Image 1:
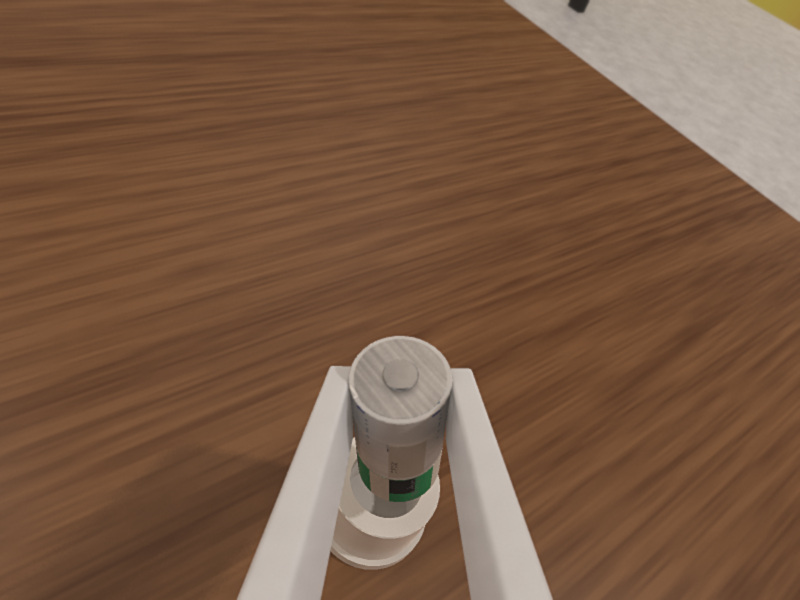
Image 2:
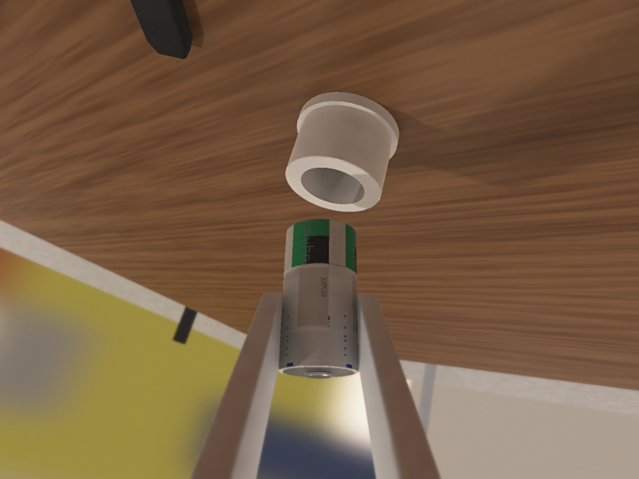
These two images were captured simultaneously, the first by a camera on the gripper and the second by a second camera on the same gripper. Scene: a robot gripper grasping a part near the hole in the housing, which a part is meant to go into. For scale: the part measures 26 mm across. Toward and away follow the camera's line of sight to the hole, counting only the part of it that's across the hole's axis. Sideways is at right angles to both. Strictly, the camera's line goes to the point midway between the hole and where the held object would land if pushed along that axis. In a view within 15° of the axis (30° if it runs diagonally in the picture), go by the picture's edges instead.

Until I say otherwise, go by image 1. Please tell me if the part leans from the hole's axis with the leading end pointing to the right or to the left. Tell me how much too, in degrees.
12° right

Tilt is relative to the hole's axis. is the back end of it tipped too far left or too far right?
left

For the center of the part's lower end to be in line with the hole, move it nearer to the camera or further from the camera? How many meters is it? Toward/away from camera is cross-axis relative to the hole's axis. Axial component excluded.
0.0037 m further

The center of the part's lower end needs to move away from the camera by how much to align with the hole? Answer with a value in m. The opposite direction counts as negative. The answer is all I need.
0.0037

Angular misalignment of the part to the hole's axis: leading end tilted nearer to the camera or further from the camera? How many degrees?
6° further

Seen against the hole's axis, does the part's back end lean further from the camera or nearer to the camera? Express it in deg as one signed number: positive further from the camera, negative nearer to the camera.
-6
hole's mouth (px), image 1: [387, 480]
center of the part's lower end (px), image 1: [398, 461]
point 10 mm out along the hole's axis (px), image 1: [393, 468]
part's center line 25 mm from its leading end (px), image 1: [399, 424]
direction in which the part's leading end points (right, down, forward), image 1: [-0.02, 0.66, 0.75]
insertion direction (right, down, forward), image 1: [-0.25, 0.64, 0.73]
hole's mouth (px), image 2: [332, 187]
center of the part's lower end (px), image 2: [321, 234]
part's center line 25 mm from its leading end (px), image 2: [320, 298]
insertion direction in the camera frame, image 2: [0.24, -0.88, 0.40]
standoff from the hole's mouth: 0.0229 m
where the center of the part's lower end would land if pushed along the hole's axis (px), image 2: [335, 183]
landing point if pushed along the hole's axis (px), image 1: [383, 489]
